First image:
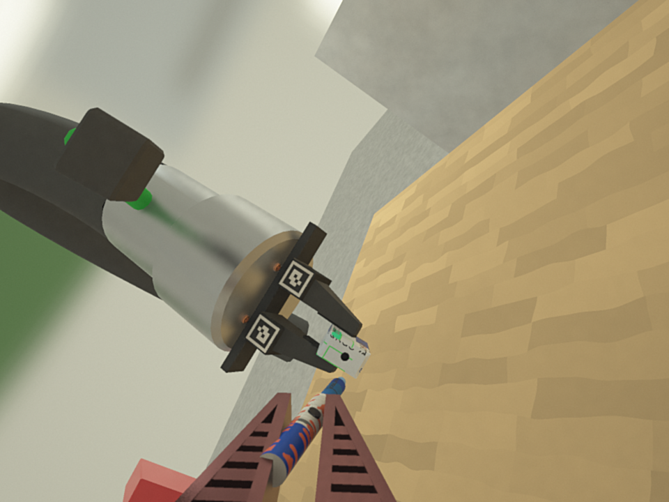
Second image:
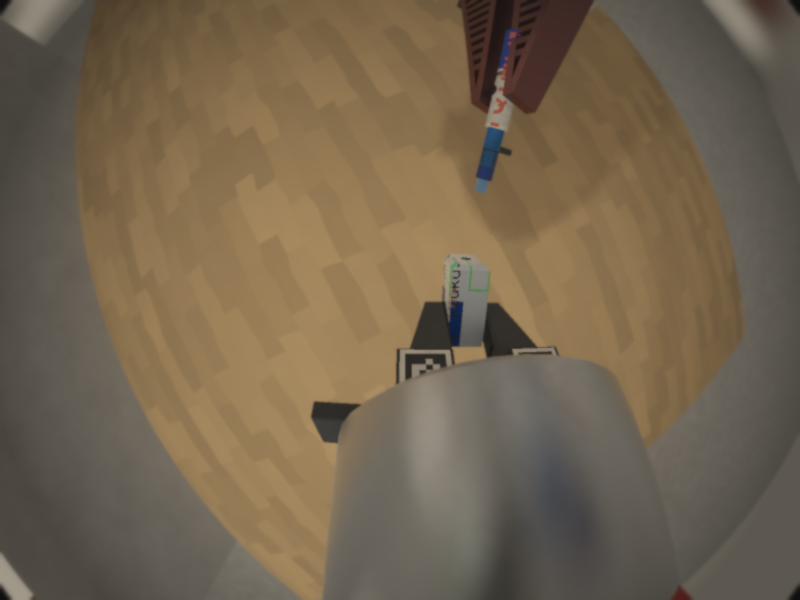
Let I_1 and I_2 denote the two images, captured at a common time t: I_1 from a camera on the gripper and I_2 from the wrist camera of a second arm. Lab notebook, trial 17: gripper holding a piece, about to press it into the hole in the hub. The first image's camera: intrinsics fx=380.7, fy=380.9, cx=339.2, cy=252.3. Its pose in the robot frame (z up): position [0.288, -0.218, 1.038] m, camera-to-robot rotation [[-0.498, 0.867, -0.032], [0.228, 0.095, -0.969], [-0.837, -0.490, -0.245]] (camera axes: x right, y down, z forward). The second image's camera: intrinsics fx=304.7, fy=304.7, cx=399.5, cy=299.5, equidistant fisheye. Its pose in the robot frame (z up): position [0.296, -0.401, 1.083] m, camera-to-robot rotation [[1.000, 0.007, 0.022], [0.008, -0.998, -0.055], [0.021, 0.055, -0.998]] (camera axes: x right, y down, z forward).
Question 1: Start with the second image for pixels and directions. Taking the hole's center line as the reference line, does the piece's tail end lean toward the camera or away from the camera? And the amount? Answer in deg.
Toward, 8°
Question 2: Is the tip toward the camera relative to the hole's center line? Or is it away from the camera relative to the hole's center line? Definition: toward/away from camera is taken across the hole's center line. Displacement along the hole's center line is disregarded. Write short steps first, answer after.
The second image: tip at [480, 191], hole at [466, 258]
The first image: tip at [341, 381], hole at [345, 356]
Let g be the gap along the axis, d the offset away from the second image's camera, and s the offset to the right in the second image
s ≈ 4.1 mm
In the second image it looks 26.3 mm out along the axis: 0.98 g + 0.19 d = 26.3
In the first image it looks -1.4 mm across the axis (right is positive): 0.72 d - 0.69 s = -1.4
Solving: g = 26.5 mm, d = 2.0 mm
Answer: Away
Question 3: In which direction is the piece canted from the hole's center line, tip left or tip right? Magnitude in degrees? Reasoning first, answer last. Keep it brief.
Tip at [480, 191]
30 mm back along its center line: [499, 117]
If it were straight, that would be at [481, 116]
The difference has a component of 17.0 px right
At about 2.66 px/mm, that's 17.0 / 2.66 = 6.4 mm
Its tail end leans asin(6.4 / 30) = 12° that way, so its tip points left
Answer: Left, 12°
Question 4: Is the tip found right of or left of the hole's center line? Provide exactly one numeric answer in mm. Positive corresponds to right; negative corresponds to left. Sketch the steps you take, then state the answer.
Tip at [480, 191], hole at [466, 258]
Gap along the axis ≈ 26.4 mm
Pushed straight in, it lands at [476, 258]
Its miss has a component of 10.3 px right
Scale that way ≈ 2.53 px/mm
Offset = 10.3 / 2.53 = 4.1 mm
Answer: 4.1
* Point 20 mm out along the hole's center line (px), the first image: [344, 367]
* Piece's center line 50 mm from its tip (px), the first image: [295, 439]
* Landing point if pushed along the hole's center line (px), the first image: [341, 365]
